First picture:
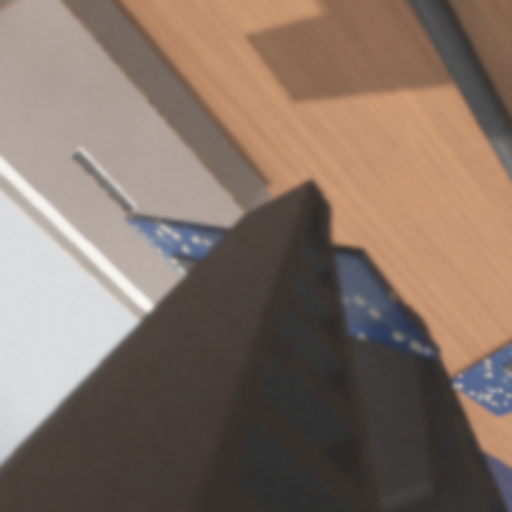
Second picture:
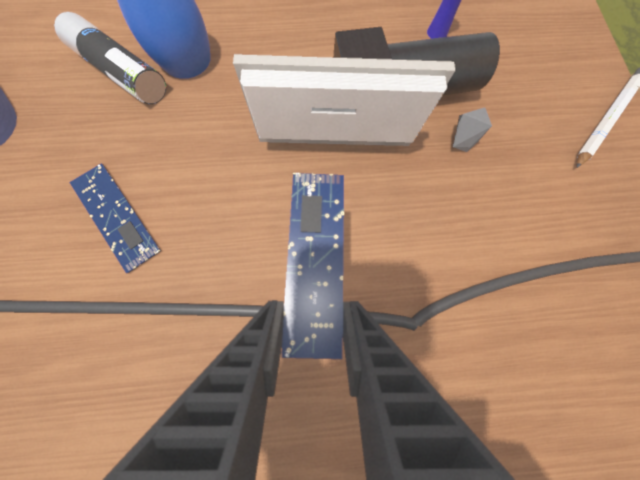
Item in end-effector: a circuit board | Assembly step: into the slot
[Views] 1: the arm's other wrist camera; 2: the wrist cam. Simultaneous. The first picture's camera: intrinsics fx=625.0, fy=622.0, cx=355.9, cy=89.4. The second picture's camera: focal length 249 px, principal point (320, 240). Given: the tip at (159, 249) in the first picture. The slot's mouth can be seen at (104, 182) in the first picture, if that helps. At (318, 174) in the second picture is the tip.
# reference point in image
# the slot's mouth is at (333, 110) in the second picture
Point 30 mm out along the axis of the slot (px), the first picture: (154, 183)
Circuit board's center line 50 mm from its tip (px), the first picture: (311, 285)
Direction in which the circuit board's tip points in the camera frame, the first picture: [-0.68, 0.08, 0.73]
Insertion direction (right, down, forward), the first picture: [-0.67, 0.10, 0.74]
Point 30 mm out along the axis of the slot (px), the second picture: (333, 166)
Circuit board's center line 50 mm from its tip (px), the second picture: (314, 302)
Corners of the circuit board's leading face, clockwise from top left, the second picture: (293, 172), (344, 174), (343, 176), (293, 174)
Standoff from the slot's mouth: 41 mm
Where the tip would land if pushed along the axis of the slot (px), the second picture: (319, 90)
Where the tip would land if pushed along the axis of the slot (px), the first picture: (89, 234)
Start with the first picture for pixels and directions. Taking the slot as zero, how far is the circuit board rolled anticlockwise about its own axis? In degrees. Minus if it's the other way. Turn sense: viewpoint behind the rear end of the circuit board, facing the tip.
0
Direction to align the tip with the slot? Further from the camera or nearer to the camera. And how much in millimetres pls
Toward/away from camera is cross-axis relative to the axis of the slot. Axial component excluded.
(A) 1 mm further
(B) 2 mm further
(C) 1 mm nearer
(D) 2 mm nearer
A
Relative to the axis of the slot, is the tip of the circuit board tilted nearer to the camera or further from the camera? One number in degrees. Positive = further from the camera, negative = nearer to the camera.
-1
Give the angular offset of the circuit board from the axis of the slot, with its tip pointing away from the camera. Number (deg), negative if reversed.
-1
